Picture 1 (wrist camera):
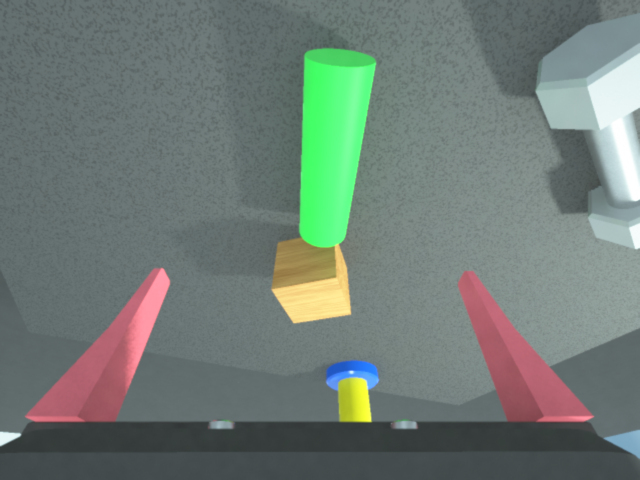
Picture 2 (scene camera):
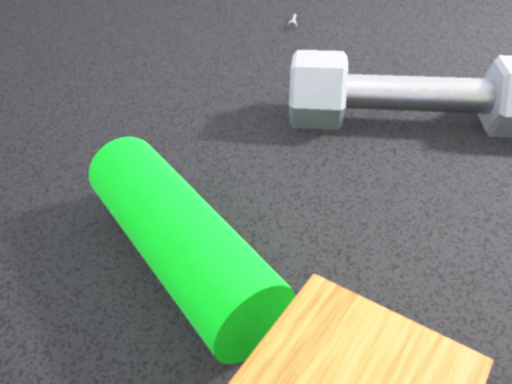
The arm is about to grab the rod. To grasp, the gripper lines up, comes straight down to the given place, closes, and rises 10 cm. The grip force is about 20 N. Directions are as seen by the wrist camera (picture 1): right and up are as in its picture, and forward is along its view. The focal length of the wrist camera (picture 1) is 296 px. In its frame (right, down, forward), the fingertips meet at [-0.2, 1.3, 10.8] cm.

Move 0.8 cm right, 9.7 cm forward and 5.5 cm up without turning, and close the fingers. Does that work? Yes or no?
No
